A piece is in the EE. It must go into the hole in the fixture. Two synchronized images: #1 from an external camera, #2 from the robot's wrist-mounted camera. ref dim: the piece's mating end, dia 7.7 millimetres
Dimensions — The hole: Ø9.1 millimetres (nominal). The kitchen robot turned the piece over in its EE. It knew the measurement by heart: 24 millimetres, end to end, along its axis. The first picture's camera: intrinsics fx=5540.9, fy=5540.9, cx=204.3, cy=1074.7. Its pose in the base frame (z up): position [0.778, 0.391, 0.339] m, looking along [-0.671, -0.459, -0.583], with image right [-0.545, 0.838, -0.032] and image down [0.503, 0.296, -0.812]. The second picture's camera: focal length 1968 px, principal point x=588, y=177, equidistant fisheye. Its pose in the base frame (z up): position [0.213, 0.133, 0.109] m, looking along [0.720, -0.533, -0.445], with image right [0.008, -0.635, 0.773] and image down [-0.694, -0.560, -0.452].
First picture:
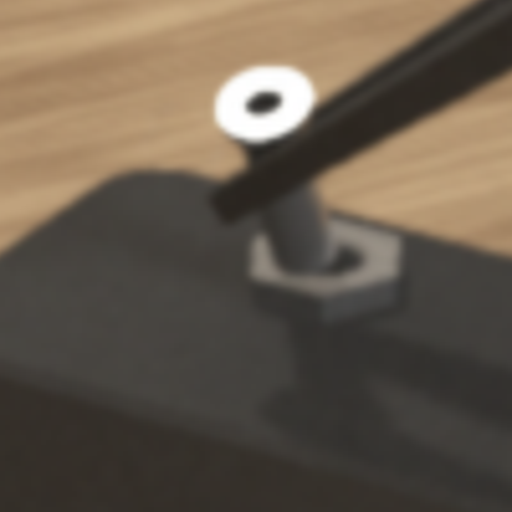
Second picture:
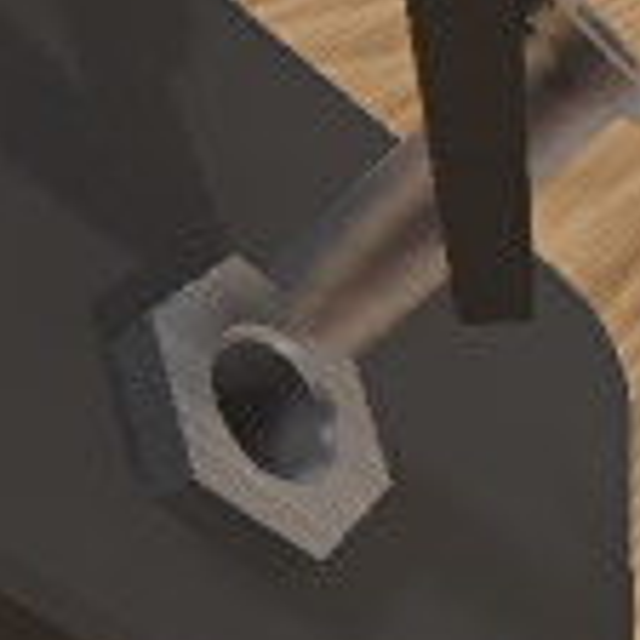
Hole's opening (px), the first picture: x=325, y=256
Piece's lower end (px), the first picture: x=303, y=252
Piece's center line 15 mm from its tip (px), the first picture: x=278, y=159
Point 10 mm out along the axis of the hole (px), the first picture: x=323, y=179
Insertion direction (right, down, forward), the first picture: [0.03, 0.81, 0.58]
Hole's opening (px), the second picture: x=276, y=403
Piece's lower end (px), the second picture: x=317, y=310
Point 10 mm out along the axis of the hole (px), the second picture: x=399, y=333
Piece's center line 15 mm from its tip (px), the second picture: x=496, y=141
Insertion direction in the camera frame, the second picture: [-0.77, 0.45, 0.45]
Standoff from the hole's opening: 3.1 mm
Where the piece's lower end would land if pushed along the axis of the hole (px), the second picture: x=281, y=331
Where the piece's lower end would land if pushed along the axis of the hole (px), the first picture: x=303, y=275
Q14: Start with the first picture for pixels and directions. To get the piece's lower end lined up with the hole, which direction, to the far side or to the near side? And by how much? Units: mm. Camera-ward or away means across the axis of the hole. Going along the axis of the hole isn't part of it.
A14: 4.8 mm to the far side
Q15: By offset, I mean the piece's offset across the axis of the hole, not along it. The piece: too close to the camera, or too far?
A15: Too close
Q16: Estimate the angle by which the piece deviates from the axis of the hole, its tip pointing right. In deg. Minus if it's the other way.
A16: +10
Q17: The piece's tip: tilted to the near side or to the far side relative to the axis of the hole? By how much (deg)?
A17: 17° to the far side
